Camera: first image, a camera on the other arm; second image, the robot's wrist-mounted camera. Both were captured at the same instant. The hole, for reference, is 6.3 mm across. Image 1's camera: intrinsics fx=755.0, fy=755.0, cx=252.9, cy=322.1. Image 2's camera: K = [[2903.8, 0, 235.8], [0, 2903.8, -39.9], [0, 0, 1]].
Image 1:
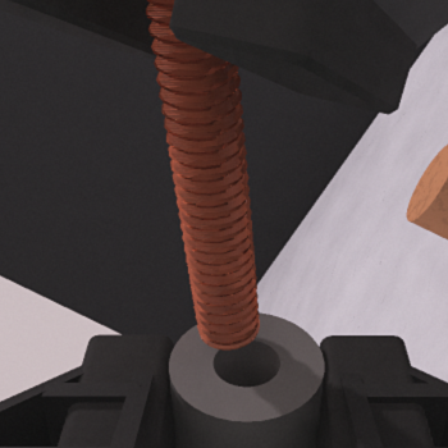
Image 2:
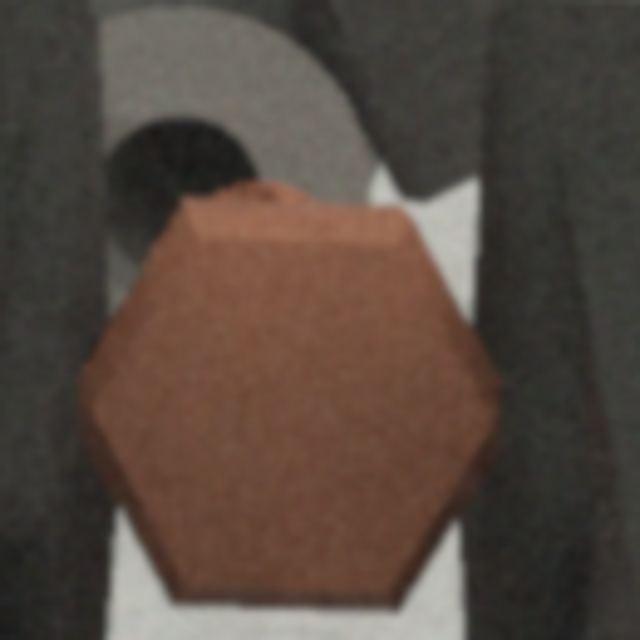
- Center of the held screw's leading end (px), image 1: [229, 329]
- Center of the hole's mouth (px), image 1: [246, 362]
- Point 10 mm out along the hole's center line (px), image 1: [246, 277]
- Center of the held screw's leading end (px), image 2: [259, 259]
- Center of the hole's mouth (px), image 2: [180, 197]
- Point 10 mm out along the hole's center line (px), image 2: [168, 243]
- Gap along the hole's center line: 1.2 mm
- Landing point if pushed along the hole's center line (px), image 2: [260, 253]
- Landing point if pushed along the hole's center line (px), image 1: [229, 338]
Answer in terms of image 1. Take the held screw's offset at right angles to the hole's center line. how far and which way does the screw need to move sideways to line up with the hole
1.6 mm right
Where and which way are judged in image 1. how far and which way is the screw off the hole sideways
1.6 mm left
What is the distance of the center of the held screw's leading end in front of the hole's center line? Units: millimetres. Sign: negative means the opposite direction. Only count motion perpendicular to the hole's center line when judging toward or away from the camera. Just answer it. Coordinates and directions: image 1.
-3.3
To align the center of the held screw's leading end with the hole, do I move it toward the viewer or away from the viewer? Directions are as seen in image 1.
Toward
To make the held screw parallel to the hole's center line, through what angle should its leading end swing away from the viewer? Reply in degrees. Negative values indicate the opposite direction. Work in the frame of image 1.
-4
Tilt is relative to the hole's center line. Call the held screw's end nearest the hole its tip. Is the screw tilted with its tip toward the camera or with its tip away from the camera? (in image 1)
It's tilted 4° with its tip away from the camera.
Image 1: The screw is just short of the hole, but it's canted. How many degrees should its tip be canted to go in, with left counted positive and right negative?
+4°
